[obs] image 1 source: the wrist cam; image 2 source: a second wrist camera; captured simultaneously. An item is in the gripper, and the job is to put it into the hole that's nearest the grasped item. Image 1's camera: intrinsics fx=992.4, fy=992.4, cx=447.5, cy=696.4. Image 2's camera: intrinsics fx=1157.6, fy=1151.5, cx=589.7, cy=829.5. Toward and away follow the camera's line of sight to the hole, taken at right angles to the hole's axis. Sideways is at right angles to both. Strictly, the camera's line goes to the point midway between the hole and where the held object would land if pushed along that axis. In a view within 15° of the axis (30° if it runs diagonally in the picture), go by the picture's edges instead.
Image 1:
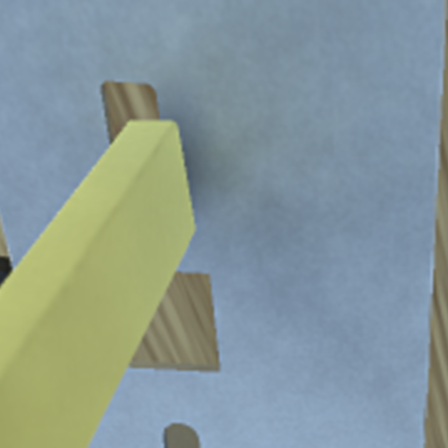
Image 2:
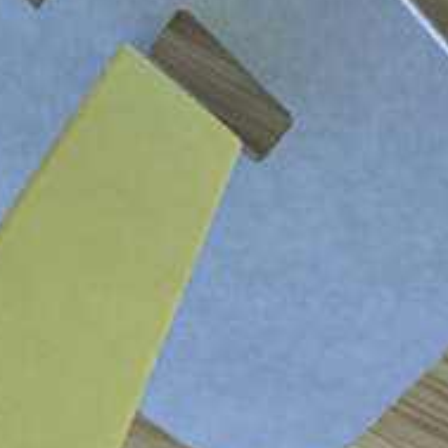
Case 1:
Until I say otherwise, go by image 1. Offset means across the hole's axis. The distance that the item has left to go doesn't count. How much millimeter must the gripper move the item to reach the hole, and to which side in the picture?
3.9 mm to the left
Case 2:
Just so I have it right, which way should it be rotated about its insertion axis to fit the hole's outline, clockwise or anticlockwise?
Clockwise
